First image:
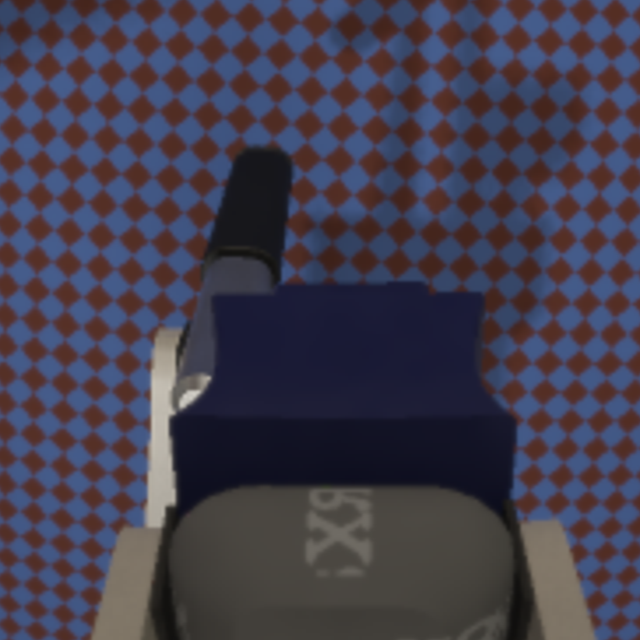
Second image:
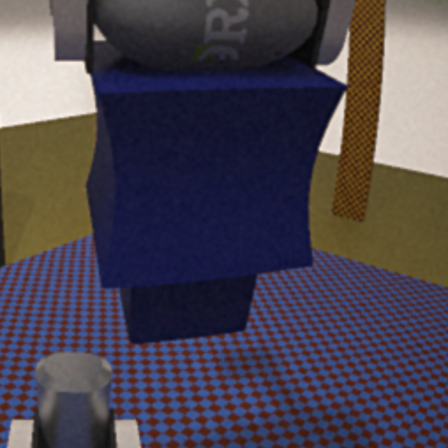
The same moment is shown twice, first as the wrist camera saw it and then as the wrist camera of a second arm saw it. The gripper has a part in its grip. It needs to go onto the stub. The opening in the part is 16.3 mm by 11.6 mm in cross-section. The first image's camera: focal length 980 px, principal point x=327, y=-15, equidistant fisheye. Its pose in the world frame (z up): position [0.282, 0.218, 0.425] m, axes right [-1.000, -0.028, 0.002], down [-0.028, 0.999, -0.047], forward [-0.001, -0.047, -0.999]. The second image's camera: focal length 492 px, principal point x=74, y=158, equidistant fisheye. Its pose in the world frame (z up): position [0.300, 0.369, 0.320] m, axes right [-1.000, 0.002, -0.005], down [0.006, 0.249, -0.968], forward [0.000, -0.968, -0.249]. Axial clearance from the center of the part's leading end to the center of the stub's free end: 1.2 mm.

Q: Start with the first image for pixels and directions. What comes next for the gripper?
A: Swing the part's back end 2° right, pivoting on its leading end. Roll it 5° clockwise, as seen from its back end. Shift the part 23.6 mm left and 18.0 mm away from the camera. Then slide it straight on.
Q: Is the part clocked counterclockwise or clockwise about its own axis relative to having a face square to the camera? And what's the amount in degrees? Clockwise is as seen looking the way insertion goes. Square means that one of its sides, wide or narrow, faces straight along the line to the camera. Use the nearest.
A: 2° counterclockwise
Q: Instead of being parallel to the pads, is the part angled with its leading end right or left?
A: Right
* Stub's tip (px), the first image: x=211, y=407
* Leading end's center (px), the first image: x=351, y=338
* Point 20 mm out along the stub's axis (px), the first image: x=199, y=468
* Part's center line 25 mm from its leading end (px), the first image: x=348, y=412
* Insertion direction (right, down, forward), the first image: [0.00, -0.12, 0.99]
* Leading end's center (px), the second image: x=179, y=306
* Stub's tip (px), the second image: x=73, y=365
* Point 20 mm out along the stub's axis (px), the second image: x=72, y=293
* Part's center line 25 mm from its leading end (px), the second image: x=188, y=216
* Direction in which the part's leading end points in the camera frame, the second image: [0.04, 0.91, 0.41]
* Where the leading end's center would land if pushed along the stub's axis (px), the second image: x=179, y=310
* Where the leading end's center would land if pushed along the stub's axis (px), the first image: x=351, y=335
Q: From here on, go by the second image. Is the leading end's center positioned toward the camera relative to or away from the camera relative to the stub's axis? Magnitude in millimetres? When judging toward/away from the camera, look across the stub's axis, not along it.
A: 20.0 mm away
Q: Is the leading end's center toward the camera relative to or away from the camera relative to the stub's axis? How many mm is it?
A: 20.0 mm away
